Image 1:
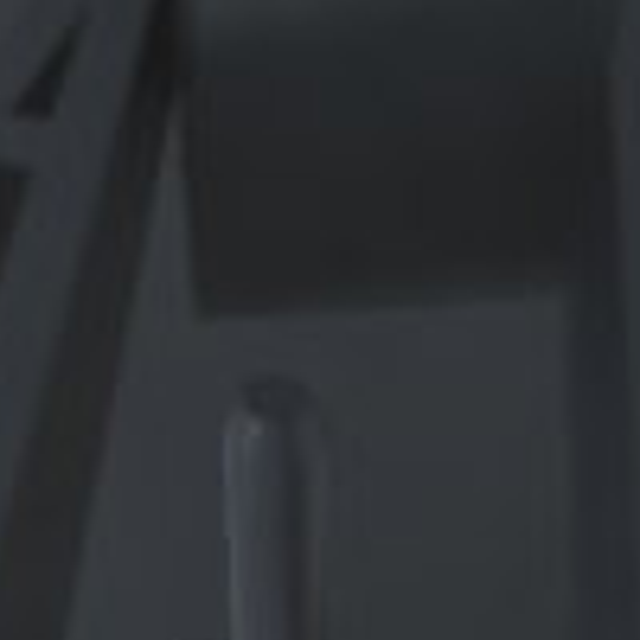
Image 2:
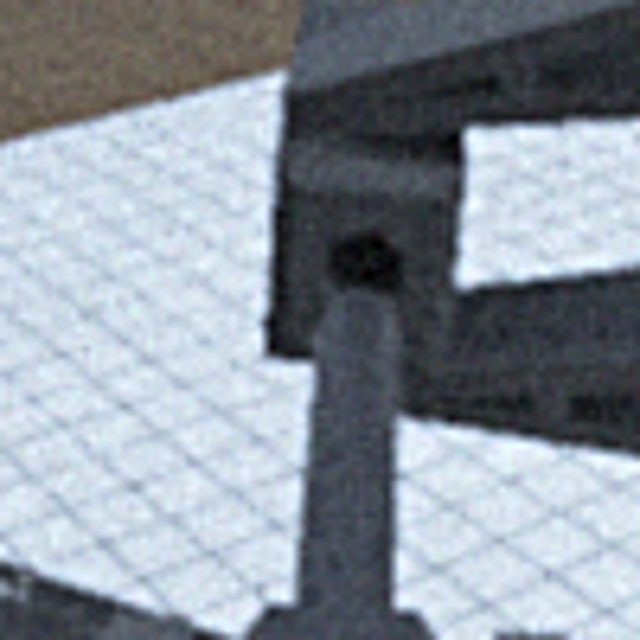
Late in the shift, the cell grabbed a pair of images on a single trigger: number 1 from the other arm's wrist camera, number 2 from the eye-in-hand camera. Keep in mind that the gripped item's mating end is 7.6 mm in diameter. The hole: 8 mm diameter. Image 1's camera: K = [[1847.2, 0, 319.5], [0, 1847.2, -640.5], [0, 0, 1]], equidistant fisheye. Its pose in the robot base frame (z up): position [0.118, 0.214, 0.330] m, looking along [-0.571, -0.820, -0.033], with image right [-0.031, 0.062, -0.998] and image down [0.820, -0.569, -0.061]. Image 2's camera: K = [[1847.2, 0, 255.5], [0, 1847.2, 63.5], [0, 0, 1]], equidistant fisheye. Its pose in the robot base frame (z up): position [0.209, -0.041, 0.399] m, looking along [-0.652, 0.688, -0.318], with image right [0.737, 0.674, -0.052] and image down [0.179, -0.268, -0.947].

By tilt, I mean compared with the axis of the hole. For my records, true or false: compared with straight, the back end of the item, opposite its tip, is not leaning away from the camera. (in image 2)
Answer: False
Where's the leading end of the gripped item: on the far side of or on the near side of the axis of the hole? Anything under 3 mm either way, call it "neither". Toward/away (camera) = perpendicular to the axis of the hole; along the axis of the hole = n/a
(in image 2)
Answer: near side
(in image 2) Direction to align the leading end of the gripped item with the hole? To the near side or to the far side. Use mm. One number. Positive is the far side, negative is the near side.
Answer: 4.6
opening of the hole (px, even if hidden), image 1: (351, 233)
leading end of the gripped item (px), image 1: (275, 398)
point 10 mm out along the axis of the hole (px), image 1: (344, 330)
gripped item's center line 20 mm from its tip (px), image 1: (277, 552)
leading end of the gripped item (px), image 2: (359, 312)
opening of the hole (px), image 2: (363, 271)
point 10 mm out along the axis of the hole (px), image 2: (360, 318)
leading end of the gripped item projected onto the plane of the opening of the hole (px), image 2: (365, 229)
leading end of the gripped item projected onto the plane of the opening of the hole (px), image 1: (282, 234)
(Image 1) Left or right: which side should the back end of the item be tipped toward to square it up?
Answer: Left
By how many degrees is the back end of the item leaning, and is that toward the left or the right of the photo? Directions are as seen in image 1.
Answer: 2°, toward the right.
